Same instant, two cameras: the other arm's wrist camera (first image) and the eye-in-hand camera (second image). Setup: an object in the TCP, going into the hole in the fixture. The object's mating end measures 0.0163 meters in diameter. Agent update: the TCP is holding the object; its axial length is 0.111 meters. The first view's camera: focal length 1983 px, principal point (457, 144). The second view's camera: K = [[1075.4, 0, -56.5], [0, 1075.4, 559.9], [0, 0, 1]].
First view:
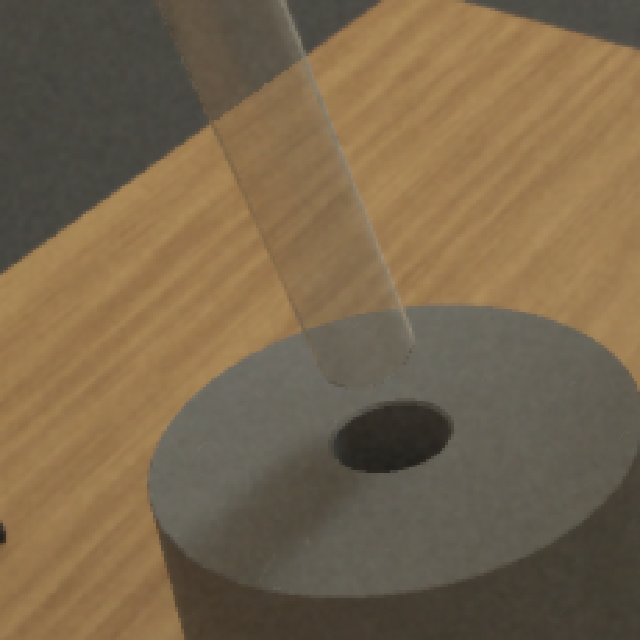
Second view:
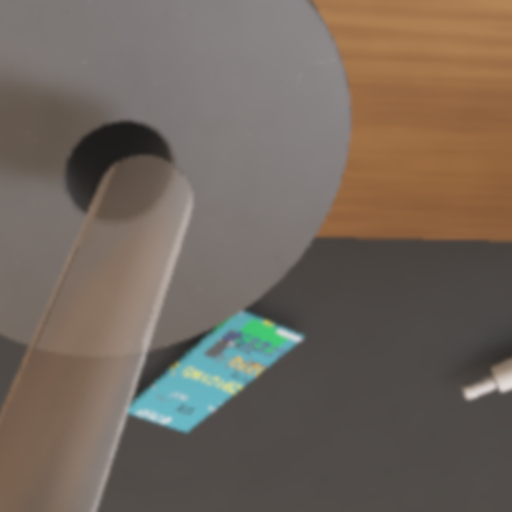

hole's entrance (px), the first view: (391, 435)
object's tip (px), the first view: (366, 352)
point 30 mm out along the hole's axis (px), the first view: (362, 277)
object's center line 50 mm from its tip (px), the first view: (275, 133)
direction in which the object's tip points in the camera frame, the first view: [0.23, 0.71, 0.66]
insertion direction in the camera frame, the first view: [0.14, 0.89, 0.43]
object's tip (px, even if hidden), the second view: (145, 197)
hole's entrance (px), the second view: (118, 174)
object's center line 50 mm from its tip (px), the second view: (79, 372)
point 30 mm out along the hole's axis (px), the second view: (138, 266)
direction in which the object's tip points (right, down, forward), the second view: [0.31, -0.71, 0.63]
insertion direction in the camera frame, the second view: [0.00, -0.74, 0.67]
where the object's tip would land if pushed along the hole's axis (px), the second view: (136, 157)
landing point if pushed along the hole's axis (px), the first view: (379, 423)

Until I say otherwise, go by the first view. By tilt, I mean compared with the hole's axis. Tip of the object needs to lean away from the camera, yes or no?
No

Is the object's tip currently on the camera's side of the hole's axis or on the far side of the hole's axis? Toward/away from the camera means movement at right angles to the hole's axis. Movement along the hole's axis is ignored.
far side

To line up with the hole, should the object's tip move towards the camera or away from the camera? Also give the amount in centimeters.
towards, 0.4 cm
